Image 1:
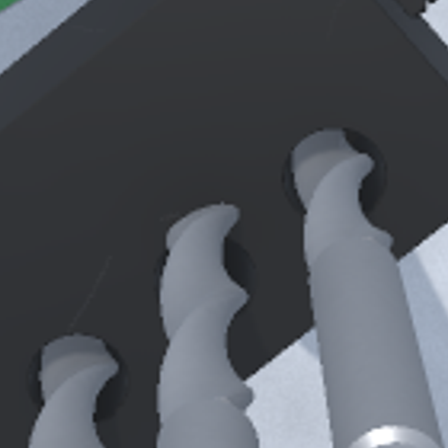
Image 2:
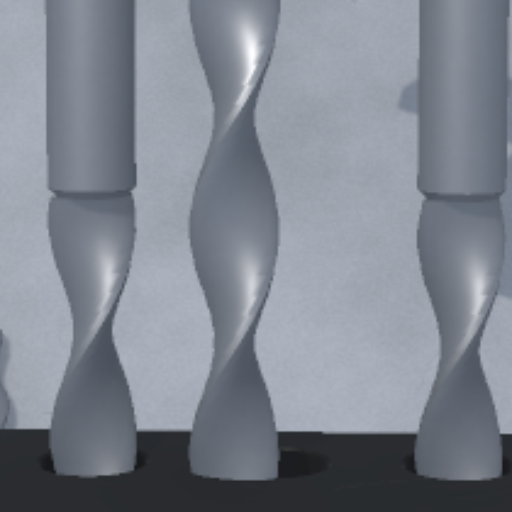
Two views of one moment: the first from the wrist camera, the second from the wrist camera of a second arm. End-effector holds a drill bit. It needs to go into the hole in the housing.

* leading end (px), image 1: (202, 226)
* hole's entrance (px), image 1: (205, 280)
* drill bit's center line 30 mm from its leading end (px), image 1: (206, 398)
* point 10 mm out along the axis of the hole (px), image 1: (206, 333)
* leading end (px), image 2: (233, 473)
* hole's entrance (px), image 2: (275, 462)
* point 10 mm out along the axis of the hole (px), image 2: (275, 327)
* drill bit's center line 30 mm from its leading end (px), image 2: (234, 53)
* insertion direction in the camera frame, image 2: [0.00, 1.00, 0.09]
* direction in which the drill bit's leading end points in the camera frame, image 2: [0.00, 1.00, 0.09]
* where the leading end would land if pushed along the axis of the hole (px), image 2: (233, 475)
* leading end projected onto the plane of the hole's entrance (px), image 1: (202, 226)

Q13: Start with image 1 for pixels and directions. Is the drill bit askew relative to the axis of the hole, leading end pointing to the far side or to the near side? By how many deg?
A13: 0°

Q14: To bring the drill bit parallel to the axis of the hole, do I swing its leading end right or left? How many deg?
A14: 0°

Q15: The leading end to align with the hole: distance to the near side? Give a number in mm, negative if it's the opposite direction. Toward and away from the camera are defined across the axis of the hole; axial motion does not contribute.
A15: -4.6
